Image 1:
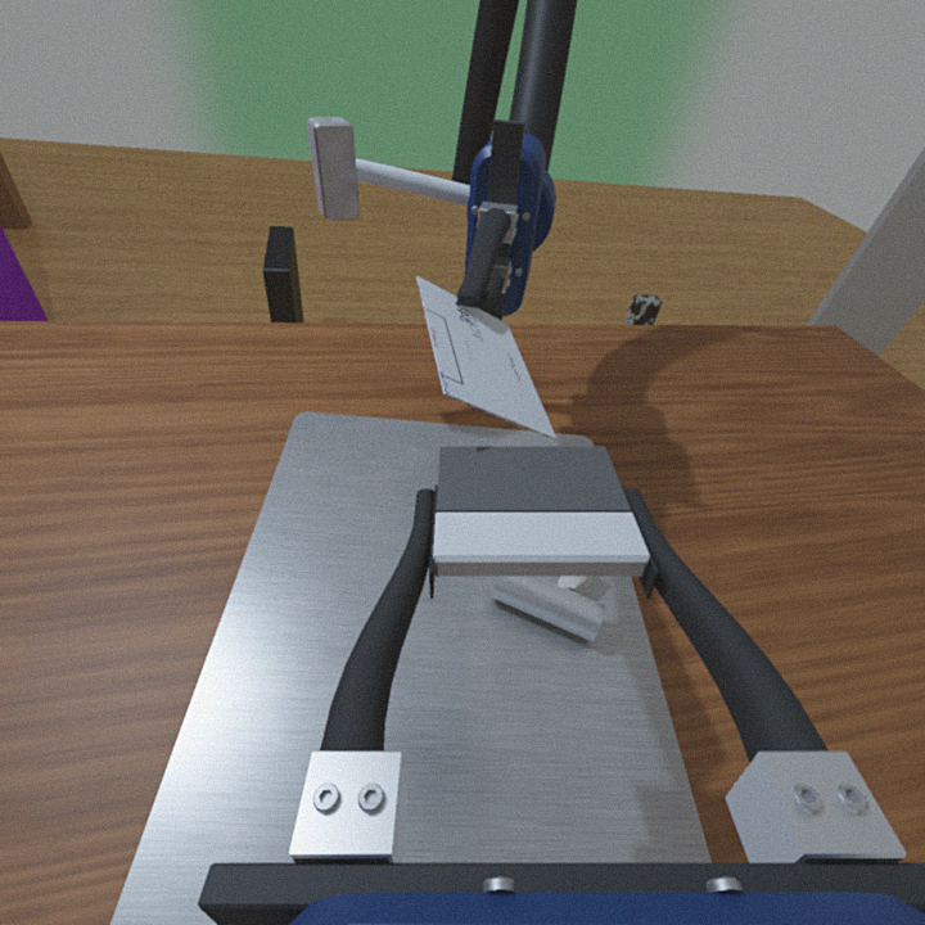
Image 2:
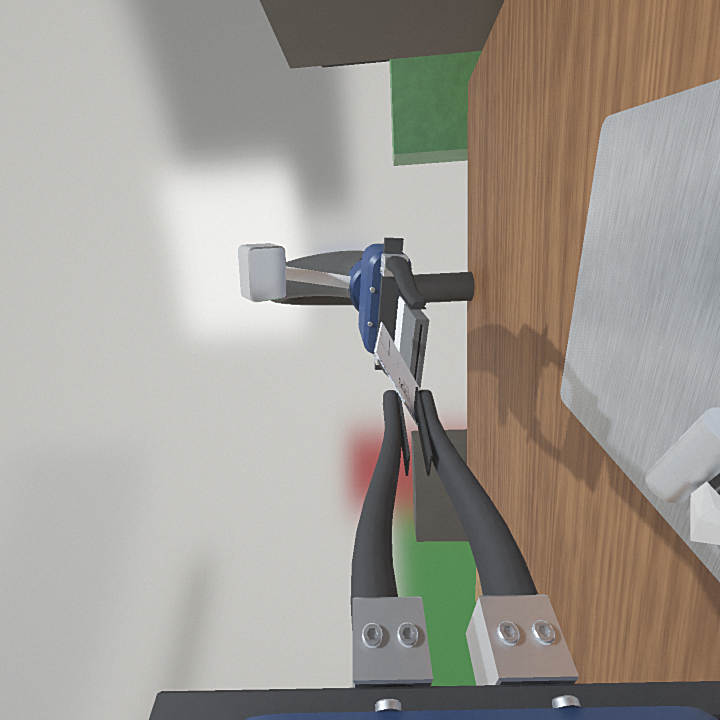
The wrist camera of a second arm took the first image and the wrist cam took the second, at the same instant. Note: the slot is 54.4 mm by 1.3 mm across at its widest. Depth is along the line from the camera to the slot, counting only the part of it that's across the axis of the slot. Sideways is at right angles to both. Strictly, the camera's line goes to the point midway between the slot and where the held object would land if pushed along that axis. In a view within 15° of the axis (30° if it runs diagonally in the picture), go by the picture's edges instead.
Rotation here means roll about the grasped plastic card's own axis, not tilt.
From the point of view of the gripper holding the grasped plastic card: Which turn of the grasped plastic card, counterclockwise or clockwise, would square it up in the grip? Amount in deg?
Clockwise, 30 degrees
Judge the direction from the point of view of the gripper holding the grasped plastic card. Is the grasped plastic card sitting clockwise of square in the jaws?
No
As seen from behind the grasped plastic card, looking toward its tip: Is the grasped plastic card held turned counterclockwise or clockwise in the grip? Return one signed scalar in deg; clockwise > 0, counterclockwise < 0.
-30
